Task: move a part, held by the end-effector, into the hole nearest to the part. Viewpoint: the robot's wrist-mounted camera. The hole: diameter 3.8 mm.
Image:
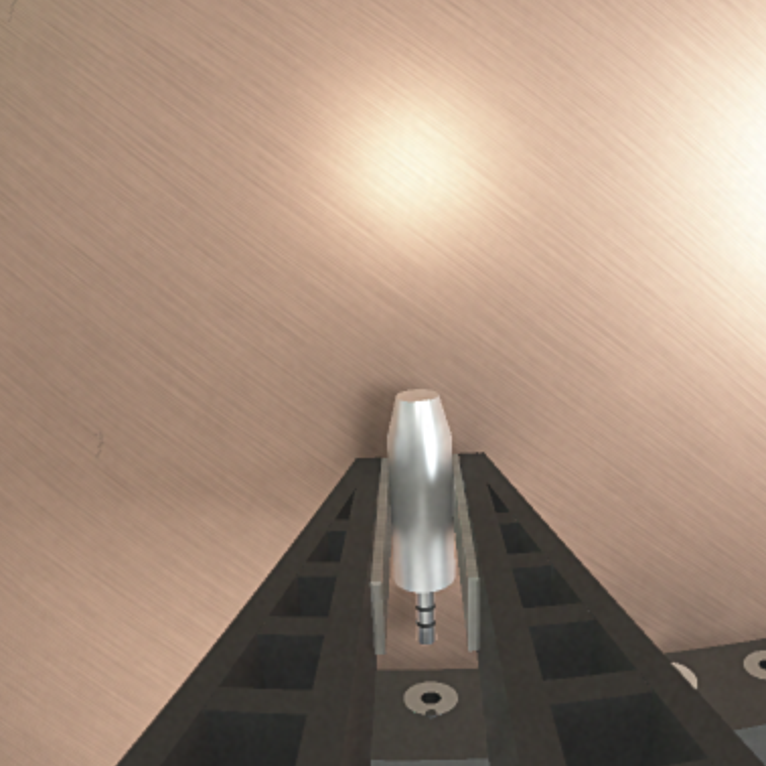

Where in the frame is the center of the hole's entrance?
x=430, y=698
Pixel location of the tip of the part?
x=426, y=641
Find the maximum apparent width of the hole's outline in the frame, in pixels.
21 px
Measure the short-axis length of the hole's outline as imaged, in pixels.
13 px
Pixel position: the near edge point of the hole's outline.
x=430, y=704
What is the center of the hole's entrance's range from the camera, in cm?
14.5 cm
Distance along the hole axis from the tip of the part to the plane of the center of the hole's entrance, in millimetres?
10.4 mm
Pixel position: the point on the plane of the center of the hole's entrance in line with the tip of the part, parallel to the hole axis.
x=425, y=685
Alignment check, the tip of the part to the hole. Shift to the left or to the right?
right
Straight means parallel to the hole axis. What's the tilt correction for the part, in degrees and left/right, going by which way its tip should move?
2° left
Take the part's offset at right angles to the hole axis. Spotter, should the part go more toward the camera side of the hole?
Yes
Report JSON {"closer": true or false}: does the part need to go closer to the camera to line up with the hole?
{"closer": true}
